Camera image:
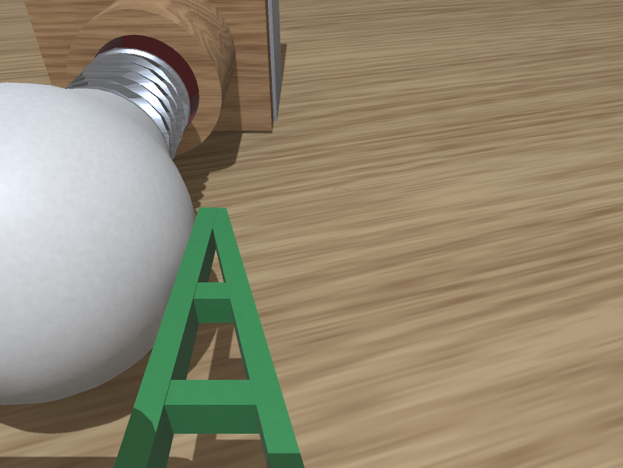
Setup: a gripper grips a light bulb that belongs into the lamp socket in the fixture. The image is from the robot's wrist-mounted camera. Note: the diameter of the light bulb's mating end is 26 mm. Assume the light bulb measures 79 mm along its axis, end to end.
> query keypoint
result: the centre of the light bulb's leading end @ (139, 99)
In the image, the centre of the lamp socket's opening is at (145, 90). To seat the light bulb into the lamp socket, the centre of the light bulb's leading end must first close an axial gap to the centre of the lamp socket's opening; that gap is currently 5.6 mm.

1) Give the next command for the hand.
It's lined up and straight, so push it straight in.
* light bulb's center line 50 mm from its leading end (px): (54, 221)
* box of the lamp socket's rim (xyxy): [90, 35, 199, 138]
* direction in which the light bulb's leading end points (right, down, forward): [0.00, -0.61, 0.79]
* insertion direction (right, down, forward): [0.00, -0.61, 0.79]
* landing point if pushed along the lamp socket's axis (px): (145, 90)
